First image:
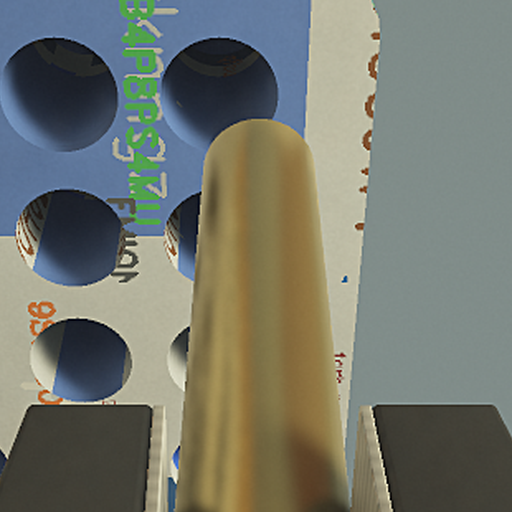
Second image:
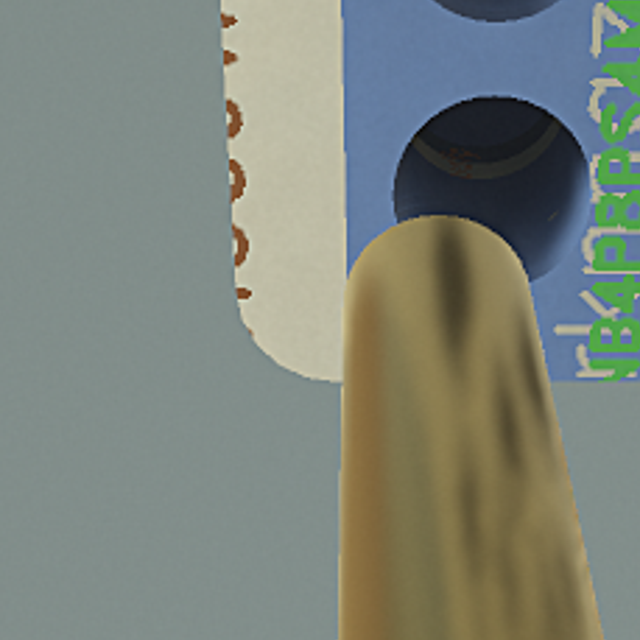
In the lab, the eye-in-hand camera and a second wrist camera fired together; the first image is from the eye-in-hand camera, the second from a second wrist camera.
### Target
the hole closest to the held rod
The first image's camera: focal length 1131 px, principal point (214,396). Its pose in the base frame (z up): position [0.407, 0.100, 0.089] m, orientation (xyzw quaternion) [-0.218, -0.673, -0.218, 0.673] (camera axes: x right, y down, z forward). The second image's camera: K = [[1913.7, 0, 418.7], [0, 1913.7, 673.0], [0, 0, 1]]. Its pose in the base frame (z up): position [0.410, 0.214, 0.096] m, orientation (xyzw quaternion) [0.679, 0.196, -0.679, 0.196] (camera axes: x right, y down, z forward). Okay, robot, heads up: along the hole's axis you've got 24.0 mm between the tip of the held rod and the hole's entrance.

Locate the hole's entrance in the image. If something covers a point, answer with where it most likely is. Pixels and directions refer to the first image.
(218,96)
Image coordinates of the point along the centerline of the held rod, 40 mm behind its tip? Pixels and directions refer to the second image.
(460,551)
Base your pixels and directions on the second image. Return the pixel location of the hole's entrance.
(492,195)
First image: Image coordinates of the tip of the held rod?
(258,166)
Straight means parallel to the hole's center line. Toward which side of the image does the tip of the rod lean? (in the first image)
Right
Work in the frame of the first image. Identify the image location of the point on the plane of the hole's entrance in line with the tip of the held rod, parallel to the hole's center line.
(253,96)
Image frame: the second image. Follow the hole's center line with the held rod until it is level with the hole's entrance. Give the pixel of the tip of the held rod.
(434,196)
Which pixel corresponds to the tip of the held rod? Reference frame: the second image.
(436,298)
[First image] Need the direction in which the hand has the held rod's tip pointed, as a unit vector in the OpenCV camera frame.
[0.03, -0.59, 0.81]
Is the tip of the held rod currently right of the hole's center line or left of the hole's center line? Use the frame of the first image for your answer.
right
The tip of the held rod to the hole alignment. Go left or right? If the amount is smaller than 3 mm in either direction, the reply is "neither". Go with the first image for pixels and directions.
left
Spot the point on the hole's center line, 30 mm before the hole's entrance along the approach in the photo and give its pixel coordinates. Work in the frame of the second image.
(505,327)
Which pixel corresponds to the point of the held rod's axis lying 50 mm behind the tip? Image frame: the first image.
(261,396)
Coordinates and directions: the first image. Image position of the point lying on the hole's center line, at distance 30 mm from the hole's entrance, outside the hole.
(219,187)
